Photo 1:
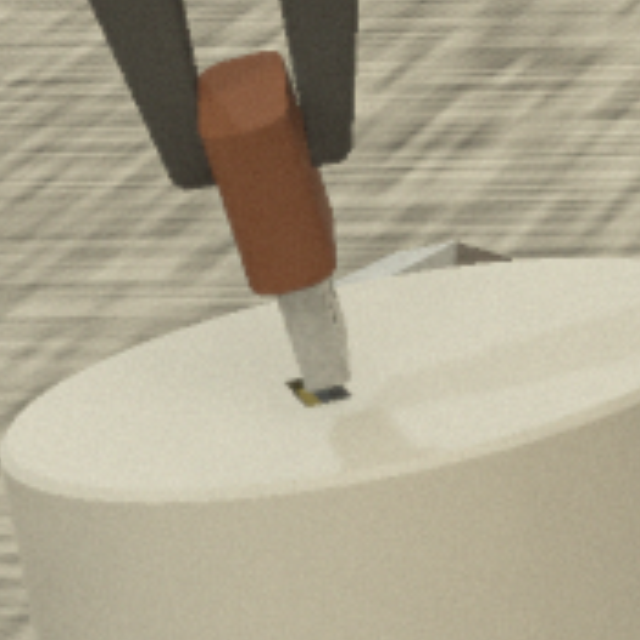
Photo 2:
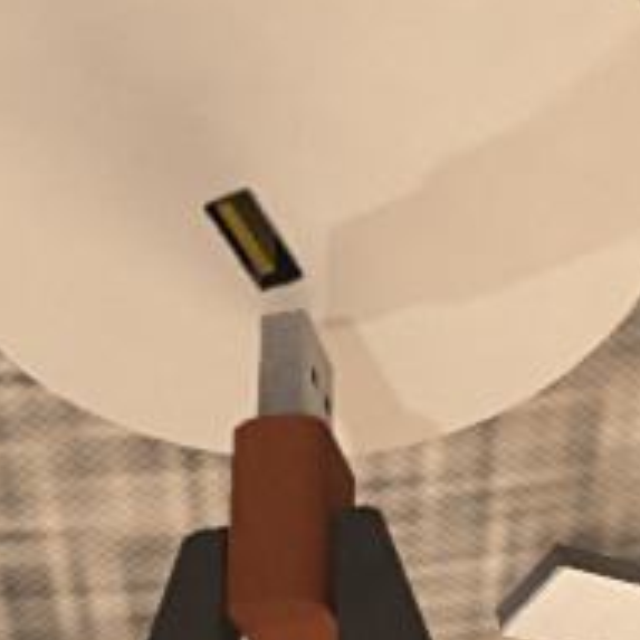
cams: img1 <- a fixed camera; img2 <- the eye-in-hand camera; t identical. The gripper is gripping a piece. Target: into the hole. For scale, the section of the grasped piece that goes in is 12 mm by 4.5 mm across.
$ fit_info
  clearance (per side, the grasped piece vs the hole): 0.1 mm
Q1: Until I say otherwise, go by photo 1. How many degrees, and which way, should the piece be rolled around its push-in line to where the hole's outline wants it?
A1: 13° counterclockwise.
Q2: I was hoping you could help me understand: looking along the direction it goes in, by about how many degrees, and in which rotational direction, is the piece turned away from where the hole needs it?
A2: 13° clockwise
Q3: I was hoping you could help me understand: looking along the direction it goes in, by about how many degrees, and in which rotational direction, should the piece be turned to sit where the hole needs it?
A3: 13° counterclockwise
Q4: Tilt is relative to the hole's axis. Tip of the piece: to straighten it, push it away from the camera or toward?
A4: Toward
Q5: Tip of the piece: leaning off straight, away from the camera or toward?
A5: Away
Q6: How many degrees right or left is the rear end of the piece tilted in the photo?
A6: 6° left.
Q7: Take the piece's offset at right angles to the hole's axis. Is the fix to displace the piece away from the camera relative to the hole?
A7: Yes
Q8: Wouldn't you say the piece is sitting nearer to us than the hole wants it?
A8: Yes
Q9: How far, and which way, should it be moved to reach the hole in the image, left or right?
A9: 1.4 mm left
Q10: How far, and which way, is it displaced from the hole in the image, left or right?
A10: 1.4 mm right
